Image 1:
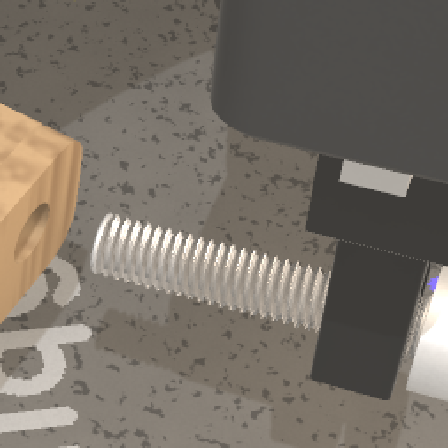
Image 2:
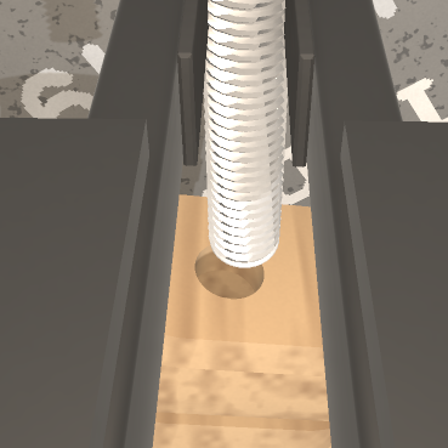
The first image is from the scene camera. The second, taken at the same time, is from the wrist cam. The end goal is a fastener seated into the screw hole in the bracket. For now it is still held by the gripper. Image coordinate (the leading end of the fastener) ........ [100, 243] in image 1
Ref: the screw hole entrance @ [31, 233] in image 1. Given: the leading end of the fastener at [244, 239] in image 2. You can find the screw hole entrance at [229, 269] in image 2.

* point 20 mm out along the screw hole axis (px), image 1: [120, 278]
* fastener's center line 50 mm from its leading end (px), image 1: [364, 312]
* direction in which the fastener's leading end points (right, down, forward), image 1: [-0.92, -0.28, 0.27]
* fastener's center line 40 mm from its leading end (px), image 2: [246, 48]
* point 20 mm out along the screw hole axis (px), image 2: [249, 187]
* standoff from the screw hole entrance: 14.6 mm
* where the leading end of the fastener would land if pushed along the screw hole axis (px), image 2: [229, 298]
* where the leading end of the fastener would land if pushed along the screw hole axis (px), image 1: [34, 210]
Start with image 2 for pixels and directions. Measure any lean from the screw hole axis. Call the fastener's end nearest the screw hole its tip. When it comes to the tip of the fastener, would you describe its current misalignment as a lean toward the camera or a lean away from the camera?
Away
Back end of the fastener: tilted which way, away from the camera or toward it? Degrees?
Toward the camera, 8°
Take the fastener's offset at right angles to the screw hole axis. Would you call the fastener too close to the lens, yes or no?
Yes
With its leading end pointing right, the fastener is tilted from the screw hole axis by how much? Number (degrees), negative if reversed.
9
